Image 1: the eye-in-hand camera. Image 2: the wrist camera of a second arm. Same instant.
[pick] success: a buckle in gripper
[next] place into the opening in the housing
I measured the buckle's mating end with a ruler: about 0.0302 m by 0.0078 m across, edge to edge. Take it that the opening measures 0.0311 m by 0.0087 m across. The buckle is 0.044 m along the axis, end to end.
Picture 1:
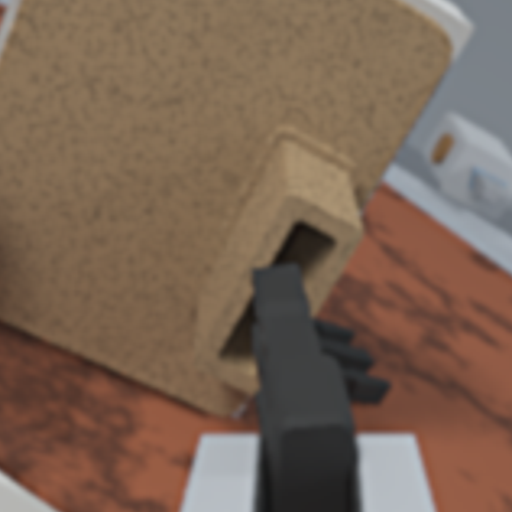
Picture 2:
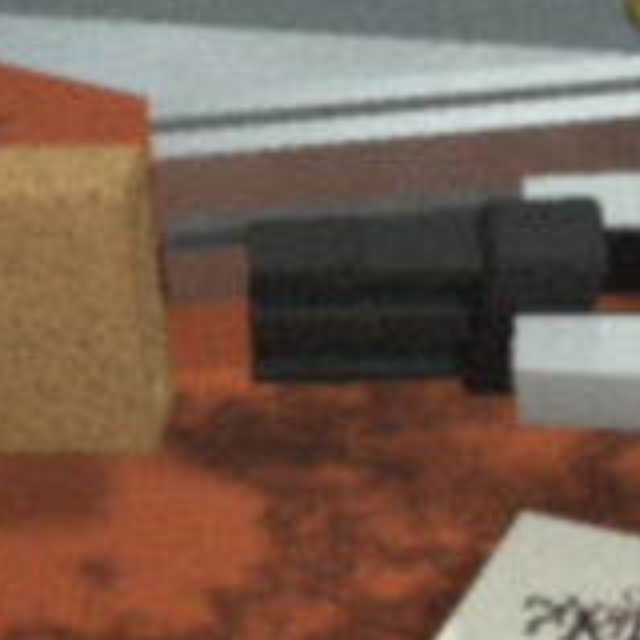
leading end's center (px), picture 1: (275, 337)
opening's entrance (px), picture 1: (275, 301)
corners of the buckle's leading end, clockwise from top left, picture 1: (250, 267), (298, 264), (298, 399), (254, 403)
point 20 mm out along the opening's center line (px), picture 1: (278, 355)
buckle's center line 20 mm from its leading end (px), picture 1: (291, 410)
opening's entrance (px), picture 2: (148, 303)
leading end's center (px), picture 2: (248, 306)
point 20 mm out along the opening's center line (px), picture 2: (302, 303)
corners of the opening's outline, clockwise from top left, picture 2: (141, 177), (167, 390), (156, 423), (128, 206)
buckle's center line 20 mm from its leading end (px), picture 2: (403, 303)
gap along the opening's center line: 12.9 mm
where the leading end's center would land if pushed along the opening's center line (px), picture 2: (149, 306)
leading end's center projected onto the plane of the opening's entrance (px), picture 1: (274, 303)
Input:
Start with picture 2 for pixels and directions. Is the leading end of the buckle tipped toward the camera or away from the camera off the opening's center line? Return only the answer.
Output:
toward
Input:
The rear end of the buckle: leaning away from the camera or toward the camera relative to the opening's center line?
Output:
away
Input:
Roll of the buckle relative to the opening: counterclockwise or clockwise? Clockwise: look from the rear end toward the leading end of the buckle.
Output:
counterclockwise
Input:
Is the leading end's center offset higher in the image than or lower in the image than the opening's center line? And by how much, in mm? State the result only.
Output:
lower, 0.4 mm
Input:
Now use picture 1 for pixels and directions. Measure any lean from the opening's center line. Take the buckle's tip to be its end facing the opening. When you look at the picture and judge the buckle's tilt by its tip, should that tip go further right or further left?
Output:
The tip should go further right.
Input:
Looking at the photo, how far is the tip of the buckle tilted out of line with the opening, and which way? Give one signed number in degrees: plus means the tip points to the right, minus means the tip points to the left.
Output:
-5°
